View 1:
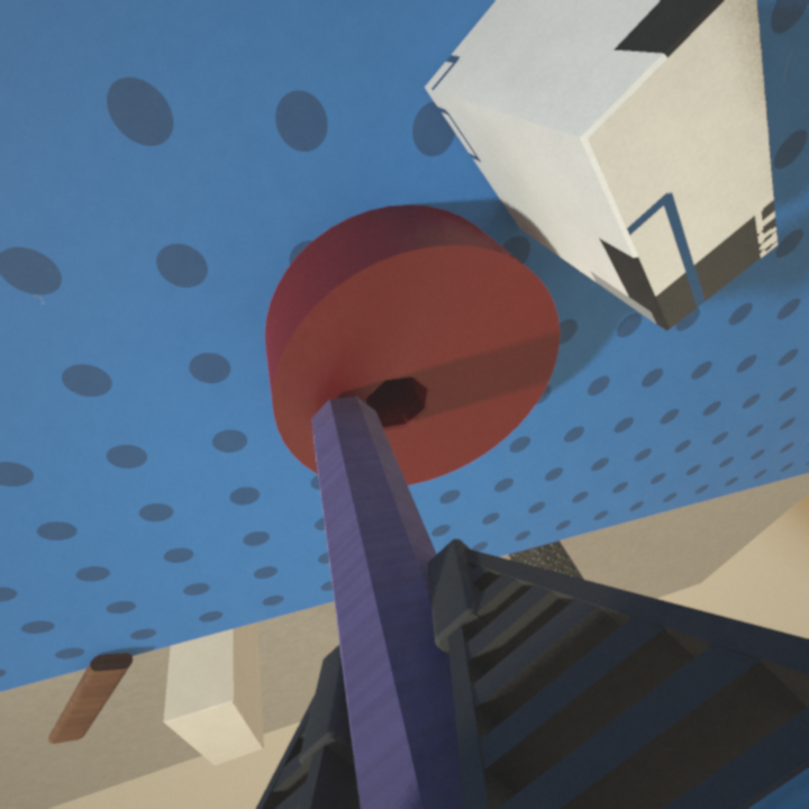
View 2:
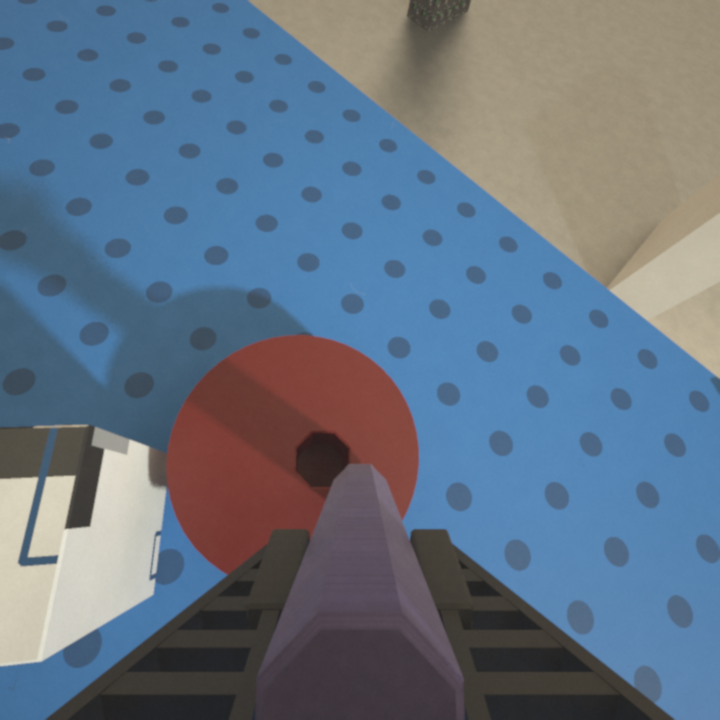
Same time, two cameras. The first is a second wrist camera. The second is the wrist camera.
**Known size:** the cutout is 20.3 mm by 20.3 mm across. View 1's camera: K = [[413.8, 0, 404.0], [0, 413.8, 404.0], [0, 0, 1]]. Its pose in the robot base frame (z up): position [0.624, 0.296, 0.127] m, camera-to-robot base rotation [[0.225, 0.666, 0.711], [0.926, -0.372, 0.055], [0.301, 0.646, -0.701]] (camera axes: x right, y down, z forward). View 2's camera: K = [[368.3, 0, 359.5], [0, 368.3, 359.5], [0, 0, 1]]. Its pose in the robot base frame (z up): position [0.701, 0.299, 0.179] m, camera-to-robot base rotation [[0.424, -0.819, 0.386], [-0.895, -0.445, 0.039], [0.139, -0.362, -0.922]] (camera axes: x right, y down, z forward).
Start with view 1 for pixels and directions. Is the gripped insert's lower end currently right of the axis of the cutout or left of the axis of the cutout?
left
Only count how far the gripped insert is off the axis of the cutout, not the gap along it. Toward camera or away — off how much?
3.8 mm toward the camera.
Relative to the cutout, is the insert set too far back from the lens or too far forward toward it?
Too far forward toward the lens, 3.8 mm.
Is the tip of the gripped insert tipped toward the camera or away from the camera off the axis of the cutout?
away
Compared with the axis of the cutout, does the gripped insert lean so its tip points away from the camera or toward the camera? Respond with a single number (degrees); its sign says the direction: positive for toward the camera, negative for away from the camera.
-15
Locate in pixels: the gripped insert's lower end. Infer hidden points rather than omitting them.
[344, 424]
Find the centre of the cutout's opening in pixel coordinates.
[397, 404]
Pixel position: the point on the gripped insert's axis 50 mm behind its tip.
[376, 544]
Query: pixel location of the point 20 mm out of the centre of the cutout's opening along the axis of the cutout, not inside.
[417, 449]
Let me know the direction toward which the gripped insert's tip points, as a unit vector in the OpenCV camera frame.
[-0.25, -0.44, 0.86]
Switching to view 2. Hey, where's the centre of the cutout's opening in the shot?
[322, 458]
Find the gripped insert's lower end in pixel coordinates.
[359, 490]
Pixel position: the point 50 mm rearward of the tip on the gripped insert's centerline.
[359, 535]
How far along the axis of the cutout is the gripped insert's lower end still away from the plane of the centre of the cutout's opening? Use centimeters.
0.39 cm
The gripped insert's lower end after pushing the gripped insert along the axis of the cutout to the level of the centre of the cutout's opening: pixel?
[358, 490]
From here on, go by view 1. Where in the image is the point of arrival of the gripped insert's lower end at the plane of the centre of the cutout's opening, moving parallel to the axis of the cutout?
[342, 416]
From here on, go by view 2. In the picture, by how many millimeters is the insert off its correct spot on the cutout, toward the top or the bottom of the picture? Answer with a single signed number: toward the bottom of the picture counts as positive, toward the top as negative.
+11.5 mm
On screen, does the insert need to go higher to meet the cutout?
Yes
